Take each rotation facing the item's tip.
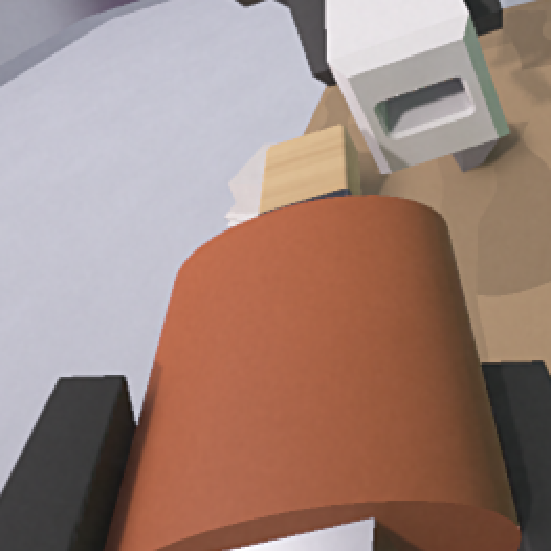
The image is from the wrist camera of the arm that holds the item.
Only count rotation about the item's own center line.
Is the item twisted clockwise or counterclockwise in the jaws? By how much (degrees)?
20° clockwise
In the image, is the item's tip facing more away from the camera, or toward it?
away
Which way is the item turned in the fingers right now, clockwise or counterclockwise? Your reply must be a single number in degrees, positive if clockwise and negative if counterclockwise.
+20
